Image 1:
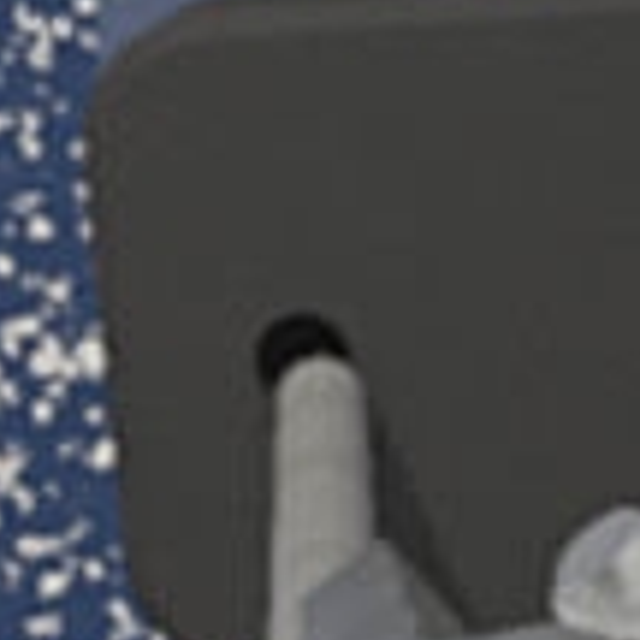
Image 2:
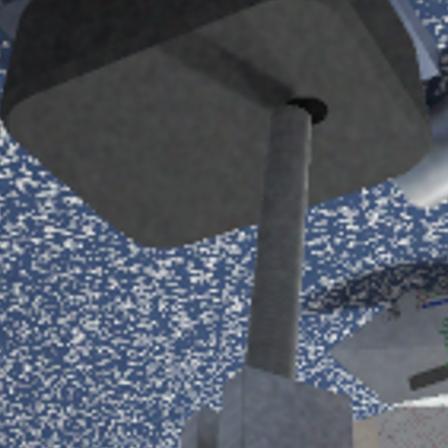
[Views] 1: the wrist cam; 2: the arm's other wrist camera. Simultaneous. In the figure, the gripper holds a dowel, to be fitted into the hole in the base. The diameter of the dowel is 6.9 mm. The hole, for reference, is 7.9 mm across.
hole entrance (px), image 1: (302, 360)
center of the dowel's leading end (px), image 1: (321, 400)
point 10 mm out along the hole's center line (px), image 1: (294, 389)
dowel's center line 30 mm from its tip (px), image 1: (324, 553)
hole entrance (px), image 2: (304, 111)
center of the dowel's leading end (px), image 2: (290, 120)
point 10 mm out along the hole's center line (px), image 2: (308, 158)
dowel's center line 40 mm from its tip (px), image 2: (273, 324)
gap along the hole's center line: 3 mm
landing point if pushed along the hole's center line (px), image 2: (290, 105)
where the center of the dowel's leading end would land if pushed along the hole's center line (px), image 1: (323, 391)

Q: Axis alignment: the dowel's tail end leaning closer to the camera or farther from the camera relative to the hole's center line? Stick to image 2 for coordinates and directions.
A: closer

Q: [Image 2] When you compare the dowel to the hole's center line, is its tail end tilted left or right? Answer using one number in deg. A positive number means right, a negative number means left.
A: -6

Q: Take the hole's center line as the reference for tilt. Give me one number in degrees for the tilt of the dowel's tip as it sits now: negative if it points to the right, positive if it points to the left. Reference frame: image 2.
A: -6°

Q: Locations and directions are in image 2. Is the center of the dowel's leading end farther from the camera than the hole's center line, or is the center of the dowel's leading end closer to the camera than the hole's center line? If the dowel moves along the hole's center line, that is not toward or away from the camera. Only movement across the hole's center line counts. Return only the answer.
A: closer

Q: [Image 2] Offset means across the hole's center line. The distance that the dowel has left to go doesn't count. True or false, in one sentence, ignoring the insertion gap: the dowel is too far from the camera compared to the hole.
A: False, it is not too far from the camera.

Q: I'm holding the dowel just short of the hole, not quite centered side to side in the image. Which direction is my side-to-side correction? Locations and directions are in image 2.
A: Rightward.

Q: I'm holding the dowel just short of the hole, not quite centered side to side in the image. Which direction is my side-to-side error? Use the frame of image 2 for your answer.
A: Leftward.

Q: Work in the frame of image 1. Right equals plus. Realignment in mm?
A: -2 mm

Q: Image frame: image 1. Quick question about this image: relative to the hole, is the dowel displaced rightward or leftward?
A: It's displaced rightward.
